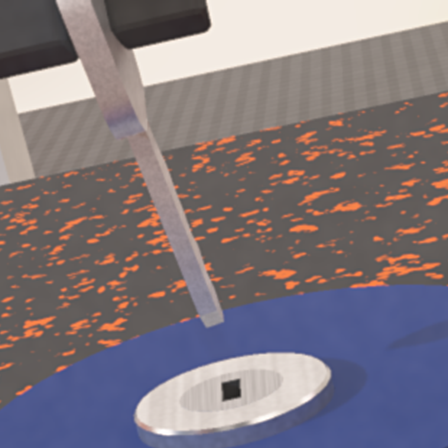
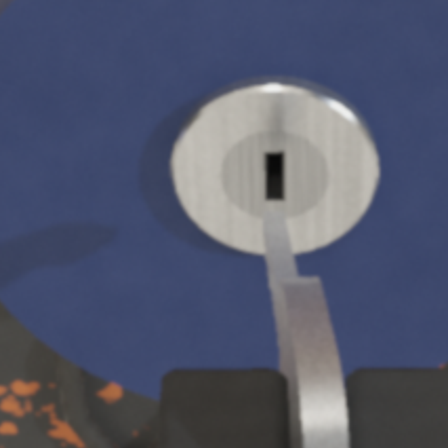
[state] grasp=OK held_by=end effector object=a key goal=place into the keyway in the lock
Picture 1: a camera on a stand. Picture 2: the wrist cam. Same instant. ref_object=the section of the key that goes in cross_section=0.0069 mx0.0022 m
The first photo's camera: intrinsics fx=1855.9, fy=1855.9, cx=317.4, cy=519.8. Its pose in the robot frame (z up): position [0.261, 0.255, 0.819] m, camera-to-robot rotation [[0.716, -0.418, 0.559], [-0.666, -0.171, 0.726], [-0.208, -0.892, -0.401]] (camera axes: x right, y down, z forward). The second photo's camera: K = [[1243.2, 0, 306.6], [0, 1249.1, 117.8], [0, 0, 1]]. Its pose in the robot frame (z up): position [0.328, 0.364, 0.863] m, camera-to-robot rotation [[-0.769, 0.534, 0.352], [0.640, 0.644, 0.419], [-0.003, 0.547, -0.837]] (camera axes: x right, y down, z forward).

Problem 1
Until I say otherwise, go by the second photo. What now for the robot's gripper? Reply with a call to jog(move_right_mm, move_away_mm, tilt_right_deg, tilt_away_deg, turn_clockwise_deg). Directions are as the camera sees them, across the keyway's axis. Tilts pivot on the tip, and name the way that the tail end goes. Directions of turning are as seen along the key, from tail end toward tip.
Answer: jog(0.0, -0.7, -6, 12, 0)
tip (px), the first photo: (214, 320)
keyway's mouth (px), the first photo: (231, 390)
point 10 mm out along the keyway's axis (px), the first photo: (212, 312)
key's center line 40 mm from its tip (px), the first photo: (91, 10)
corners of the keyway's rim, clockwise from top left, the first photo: (221, 382), (240, 378), (241, 398), (221, 402)
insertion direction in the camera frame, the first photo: [0.21, 0.89, 0.40]
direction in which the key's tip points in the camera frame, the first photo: [0.30, 0.77, 0.57]
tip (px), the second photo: (272, 227)
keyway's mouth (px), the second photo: (274, 176)
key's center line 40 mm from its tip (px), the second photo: (312, 445)
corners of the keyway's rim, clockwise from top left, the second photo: (263, 151), (284, 151), (285, 200), (265, 200)
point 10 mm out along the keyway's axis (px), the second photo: (272, 229)
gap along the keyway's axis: 8.8 mm
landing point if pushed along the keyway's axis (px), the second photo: (274, 180)
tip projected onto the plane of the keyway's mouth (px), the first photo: (231, 388)

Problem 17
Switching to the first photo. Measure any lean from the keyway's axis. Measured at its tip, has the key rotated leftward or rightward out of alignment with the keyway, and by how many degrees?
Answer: Rightward, 7.0°

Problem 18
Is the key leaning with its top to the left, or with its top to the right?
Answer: Top to the left
